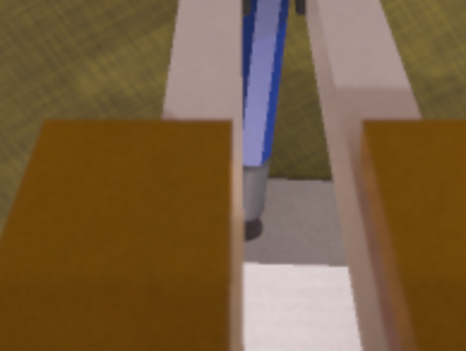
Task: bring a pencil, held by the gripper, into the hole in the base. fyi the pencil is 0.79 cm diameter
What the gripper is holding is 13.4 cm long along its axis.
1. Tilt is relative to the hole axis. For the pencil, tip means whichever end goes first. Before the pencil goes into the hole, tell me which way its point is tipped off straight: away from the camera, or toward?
Away
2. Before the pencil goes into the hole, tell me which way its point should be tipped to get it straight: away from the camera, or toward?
Toward
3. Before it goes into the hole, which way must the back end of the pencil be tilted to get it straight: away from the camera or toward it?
The back end must be tilted 3.2° away from the camera.
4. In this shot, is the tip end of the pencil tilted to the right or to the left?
It's tilted to the left.
